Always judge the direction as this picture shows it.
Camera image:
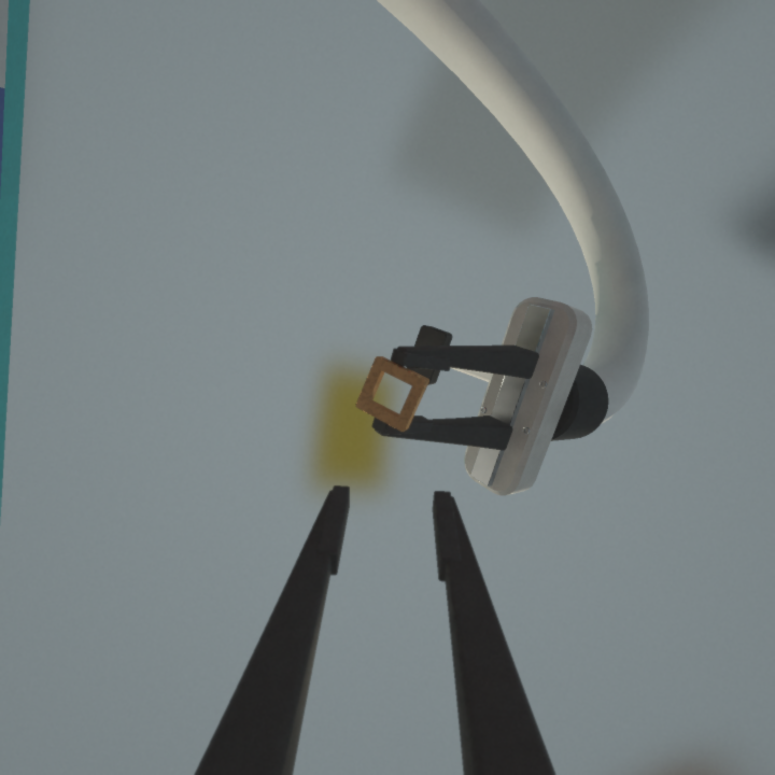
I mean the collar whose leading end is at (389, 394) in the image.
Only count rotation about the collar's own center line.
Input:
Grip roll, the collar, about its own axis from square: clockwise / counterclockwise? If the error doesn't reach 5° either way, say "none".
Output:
clockwise
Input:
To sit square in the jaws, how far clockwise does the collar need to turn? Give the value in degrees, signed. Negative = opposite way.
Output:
-7
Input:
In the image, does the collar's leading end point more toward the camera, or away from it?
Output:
toward
